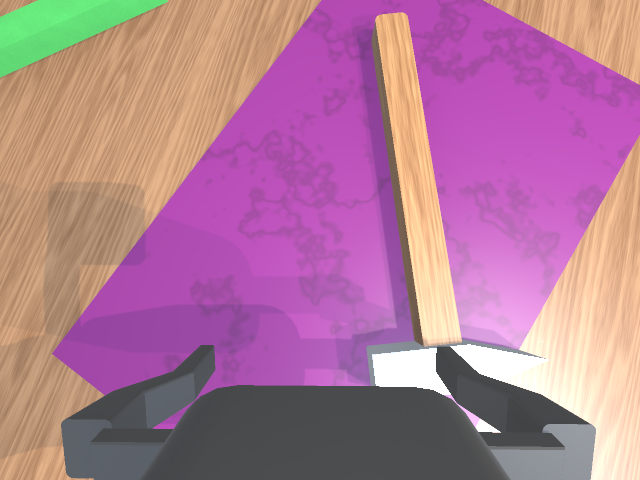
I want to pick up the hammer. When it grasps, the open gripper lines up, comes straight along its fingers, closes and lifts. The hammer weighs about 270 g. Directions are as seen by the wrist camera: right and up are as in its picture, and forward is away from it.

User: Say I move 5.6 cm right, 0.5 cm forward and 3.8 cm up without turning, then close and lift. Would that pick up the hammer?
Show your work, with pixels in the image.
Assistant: Open fingertips: (335, 274) and (551, 275)
Their height above the table: 2.7 cm
Way in: clear.
Between the pads: nothing. They close 1.0 cm short of it.
Answer: No.
